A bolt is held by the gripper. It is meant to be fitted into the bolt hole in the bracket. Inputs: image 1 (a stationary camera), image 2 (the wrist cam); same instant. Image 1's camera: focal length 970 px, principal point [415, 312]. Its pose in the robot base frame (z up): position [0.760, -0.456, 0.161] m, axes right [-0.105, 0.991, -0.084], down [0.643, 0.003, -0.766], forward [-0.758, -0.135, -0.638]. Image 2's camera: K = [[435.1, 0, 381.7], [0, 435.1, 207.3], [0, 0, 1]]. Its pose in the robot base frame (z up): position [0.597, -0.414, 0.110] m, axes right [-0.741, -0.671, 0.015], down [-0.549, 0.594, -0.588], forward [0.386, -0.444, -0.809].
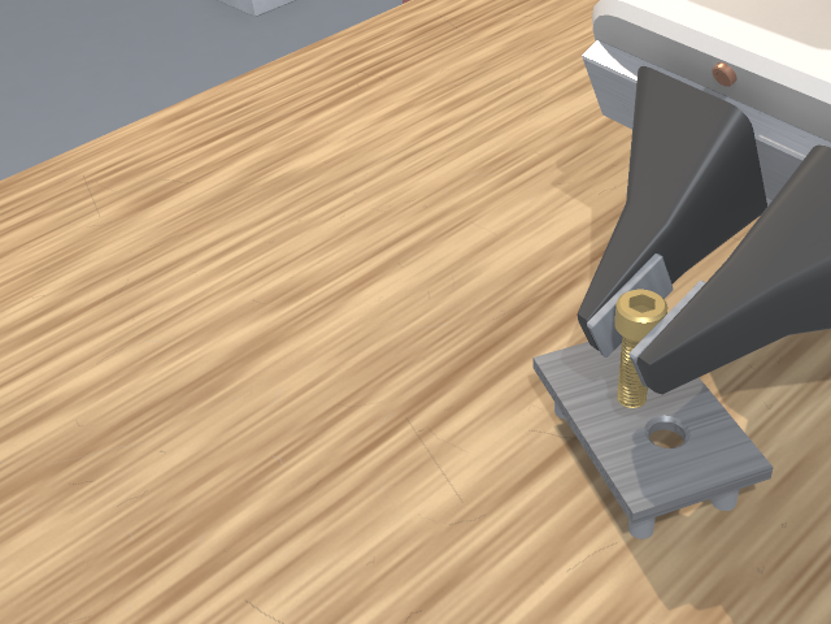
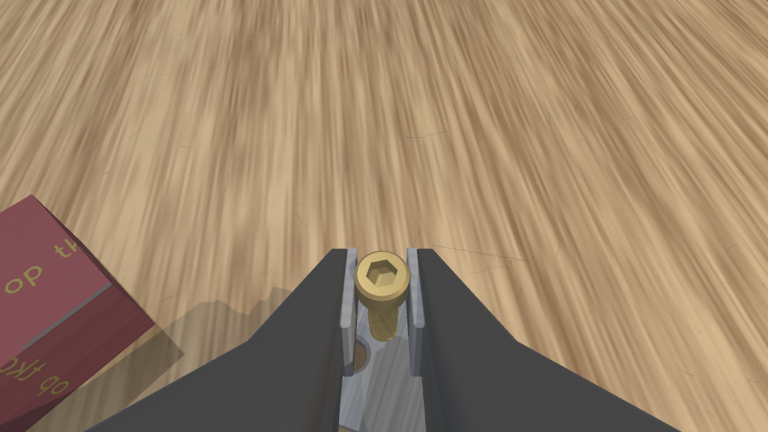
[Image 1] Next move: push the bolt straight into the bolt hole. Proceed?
Not yet. Move the bolt 7.6 mm right and 1.9 mm closer to the camera. Then push it straight in.
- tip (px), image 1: [631, 398]
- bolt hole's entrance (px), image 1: [667, 431]
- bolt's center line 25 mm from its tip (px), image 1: [642, 303]
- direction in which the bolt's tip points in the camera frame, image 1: [0.07, 0.75, 0.66]
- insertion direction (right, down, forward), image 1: [0.08, 0.77, 0.64]
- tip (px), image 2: [383, 328]
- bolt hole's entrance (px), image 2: [350, 353]
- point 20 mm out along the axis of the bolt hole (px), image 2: [345, 318]
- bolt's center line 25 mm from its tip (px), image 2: [381, 273]
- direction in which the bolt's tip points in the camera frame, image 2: [0.01, 0.59, 0.81]
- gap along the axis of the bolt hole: 6.3 mm
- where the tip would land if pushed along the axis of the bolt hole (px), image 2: [382, 338]
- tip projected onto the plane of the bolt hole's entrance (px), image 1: [629, 420]
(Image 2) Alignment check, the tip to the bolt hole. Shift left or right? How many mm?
left, 7.3 mm
